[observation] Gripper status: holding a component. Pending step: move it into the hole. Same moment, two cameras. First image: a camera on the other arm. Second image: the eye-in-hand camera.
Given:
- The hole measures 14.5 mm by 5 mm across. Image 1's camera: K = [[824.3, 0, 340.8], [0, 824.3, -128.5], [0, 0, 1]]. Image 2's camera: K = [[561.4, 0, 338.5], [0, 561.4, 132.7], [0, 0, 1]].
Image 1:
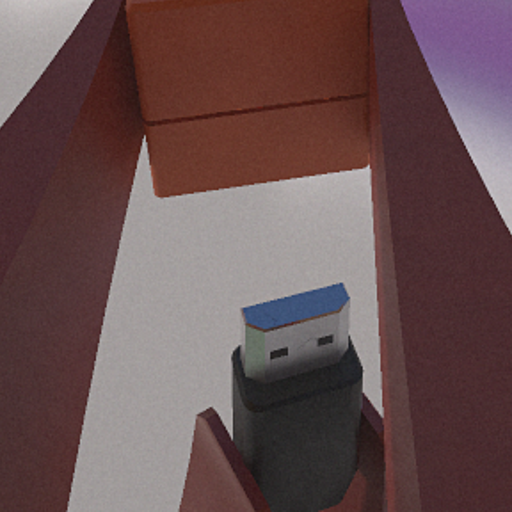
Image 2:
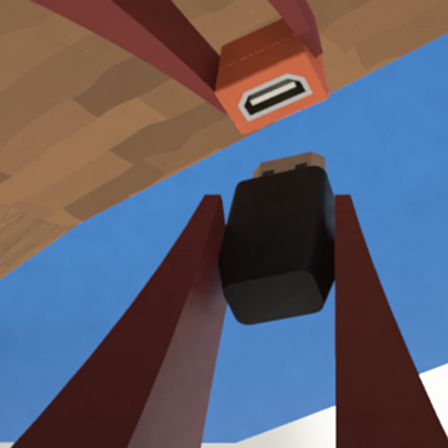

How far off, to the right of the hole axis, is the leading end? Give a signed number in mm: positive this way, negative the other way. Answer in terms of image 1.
3.2
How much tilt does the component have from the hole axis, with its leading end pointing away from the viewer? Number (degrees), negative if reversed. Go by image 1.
6
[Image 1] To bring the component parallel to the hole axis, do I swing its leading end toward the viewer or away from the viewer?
toward
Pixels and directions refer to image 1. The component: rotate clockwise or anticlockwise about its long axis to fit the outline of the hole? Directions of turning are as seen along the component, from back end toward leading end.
anticlockwise
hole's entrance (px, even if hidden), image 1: [259, 140]
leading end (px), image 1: [297, 306]
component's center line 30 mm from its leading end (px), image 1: [295, 473]
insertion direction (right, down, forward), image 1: [-0.02, -0.91, -0.42]
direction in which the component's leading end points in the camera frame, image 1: [0.03, -0.95, -0.32]
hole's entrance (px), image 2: [272, 95]
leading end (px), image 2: [289, 165]
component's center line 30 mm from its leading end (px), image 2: [275, 285]
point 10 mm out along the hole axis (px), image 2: [273, 119]
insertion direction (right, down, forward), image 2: [-0.11, -0.57, 0.82]
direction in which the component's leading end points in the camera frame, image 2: [-0.01, -0.51, 0.86]
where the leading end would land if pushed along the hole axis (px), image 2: [285, 89]
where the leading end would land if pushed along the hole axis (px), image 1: [287, 137]
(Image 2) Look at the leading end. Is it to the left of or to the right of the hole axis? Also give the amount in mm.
right, 2.8 mm
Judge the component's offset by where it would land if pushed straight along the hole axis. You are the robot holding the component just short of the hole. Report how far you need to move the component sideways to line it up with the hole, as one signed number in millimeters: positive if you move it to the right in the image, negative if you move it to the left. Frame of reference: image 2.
-2.8 mm
